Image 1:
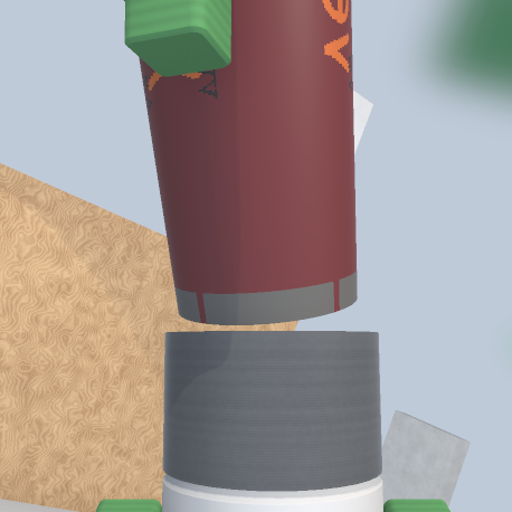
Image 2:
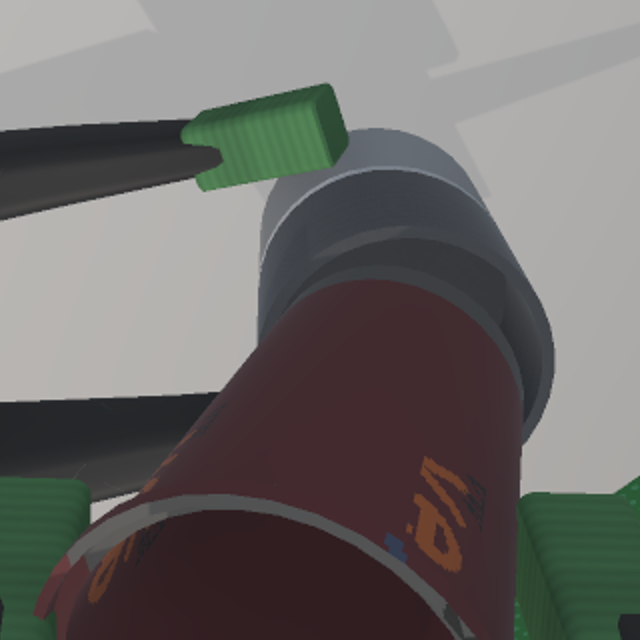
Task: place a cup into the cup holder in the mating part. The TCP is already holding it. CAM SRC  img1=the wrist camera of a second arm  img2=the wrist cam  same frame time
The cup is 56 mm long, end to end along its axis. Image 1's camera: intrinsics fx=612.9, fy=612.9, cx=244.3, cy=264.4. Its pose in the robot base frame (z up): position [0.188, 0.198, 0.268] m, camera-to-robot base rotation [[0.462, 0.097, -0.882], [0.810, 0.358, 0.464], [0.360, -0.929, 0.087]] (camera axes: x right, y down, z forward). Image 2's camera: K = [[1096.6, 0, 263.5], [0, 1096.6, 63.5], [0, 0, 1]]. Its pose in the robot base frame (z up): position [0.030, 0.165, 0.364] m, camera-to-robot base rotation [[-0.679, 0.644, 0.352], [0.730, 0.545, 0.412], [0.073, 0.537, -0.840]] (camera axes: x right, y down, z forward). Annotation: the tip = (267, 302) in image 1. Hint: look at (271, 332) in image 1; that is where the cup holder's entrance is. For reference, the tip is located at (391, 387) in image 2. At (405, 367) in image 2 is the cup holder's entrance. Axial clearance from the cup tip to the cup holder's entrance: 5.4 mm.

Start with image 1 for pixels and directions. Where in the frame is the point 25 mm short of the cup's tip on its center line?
(255, 162)

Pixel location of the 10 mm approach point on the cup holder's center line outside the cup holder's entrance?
(270, 278)

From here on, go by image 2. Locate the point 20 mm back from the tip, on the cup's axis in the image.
(358, 475)

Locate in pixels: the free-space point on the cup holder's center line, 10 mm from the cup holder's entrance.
(415, 407)

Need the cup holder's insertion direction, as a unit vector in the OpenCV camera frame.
[0.01, -0.21, 0.98]

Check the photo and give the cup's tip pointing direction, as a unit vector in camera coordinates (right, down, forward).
[0.29, -0.19, 0.94]

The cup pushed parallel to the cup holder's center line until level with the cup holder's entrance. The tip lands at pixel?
(387, 366)

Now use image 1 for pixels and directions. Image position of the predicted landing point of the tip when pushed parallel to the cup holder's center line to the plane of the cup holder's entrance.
(267, 332)

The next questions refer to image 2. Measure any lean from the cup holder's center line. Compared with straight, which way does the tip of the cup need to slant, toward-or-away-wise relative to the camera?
Toward the camera

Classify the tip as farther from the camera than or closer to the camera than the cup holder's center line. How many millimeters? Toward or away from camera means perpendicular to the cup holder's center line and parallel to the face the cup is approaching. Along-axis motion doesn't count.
1 mm closer
